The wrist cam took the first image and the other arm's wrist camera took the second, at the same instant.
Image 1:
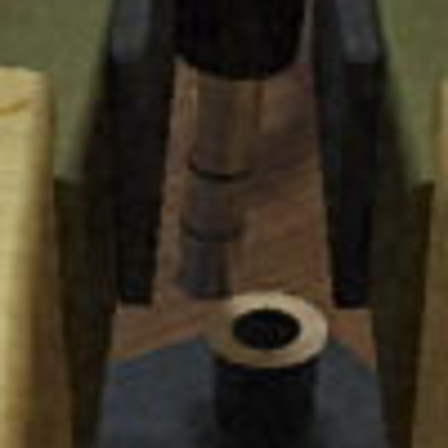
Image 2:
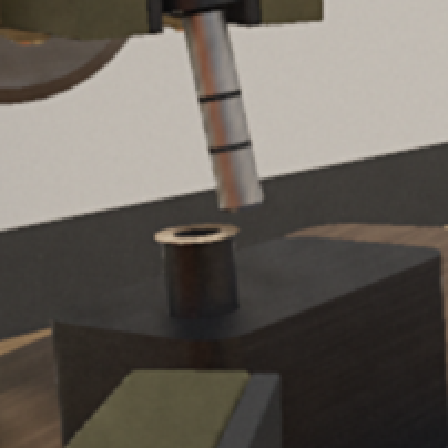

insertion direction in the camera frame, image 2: [0.04, 0.99, 0.15]
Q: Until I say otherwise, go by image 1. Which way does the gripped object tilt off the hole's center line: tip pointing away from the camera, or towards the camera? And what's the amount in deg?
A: 6° away
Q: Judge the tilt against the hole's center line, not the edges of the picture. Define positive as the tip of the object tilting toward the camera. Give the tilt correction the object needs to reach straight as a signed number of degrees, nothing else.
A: 6
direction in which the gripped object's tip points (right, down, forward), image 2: [0.18, 0.98, 0.11]
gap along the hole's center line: 3 mm
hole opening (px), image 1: [266, 329]
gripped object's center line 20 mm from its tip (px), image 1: [223, 132]
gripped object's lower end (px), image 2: [242, 209]
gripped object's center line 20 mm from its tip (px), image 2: [215, 75]
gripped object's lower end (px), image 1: [204, 286]
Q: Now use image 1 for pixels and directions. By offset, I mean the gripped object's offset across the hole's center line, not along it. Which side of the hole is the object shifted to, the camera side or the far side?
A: The far side, 3 mm.
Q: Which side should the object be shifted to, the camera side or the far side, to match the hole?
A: The camera side, 3 mm.
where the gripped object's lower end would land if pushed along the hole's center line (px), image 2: [244, 230]
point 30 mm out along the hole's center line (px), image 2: [181, 29]
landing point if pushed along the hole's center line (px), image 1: [204, 310]
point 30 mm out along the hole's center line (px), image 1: [270, 71]
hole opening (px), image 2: [197, 233]
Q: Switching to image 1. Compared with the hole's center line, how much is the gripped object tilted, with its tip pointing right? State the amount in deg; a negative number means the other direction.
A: -6
